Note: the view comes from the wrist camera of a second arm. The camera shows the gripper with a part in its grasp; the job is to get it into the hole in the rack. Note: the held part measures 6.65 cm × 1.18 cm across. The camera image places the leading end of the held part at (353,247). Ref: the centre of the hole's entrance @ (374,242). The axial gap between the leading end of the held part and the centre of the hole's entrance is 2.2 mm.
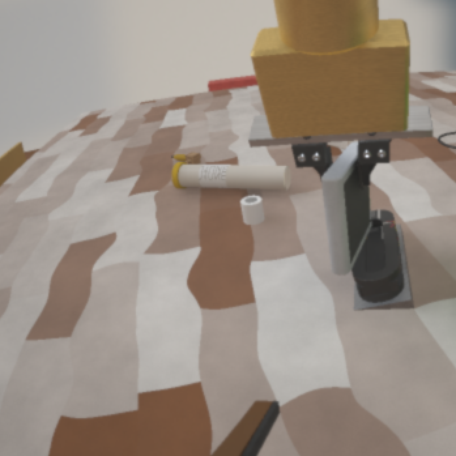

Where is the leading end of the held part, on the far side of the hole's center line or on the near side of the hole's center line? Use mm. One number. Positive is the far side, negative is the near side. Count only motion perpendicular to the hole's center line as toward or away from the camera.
-2
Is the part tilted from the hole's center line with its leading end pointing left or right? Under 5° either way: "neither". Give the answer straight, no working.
Left
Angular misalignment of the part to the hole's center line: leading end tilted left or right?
Left
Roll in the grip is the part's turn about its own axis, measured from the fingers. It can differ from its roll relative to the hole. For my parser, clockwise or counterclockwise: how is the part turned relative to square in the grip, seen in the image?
clockwise
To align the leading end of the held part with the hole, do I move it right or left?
Right
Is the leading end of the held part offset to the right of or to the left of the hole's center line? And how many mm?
14 mm left
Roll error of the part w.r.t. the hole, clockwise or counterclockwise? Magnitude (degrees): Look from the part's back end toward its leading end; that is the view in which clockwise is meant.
14° clockwise
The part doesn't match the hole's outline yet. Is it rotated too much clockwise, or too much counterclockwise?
It's rotated too much clockwise.
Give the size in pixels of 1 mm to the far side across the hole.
0.8
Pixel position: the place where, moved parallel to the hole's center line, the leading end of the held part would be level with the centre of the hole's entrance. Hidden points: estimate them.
(354,249)
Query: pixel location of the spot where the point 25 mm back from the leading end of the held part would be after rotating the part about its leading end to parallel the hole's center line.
(344,214)
